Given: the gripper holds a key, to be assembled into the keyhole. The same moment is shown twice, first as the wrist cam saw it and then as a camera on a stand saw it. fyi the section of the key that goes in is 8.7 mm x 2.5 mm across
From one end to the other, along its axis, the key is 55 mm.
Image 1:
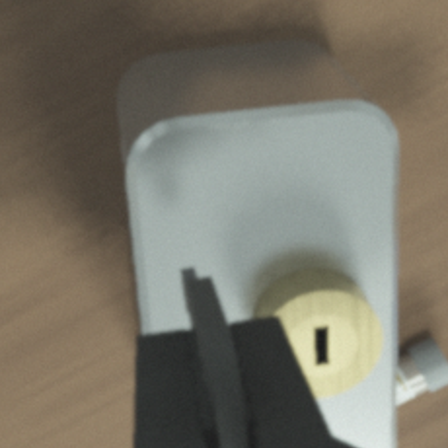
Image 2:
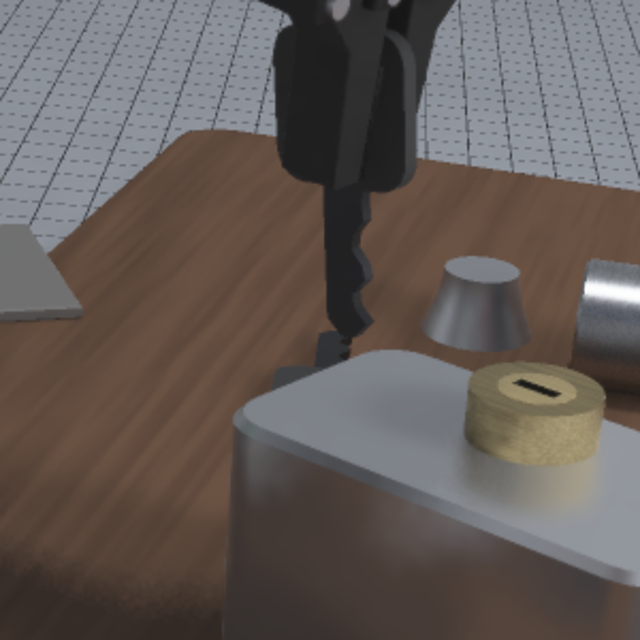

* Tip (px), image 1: (188, 284)
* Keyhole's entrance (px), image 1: (321, 345)
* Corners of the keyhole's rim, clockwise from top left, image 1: (313, 327), (328, 325), (329, 364), (314, 366)
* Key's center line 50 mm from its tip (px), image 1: (228, 422)
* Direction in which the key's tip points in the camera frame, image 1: [-0.06, -0.25, 0.97]
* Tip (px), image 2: (351, 335)
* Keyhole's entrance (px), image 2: (537, 388)
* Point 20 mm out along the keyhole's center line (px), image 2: (548, 287)
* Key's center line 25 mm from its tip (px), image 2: (347, 198)
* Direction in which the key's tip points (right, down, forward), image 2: [0.00, 0.93, 0.37]
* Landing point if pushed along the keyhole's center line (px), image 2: (347, 389)
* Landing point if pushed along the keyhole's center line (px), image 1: (182, 258)
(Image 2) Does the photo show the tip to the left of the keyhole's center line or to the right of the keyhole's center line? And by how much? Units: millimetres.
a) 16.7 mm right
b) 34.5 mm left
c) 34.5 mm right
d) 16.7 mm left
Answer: b
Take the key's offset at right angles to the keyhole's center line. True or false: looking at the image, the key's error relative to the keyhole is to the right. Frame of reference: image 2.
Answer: False
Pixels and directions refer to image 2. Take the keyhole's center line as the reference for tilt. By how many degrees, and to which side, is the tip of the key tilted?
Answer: 6° to the right
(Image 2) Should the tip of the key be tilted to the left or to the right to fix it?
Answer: The tip should be tilted to the left.
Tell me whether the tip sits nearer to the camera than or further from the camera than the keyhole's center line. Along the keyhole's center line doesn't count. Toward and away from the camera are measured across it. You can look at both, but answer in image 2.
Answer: Nearer
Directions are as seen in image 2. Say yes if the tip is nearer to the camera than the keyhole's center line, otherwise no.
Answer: Yes
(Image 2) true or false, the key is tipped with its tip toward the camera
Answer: true
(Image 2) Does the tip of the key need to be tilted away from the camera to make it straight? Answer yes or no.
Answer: yes
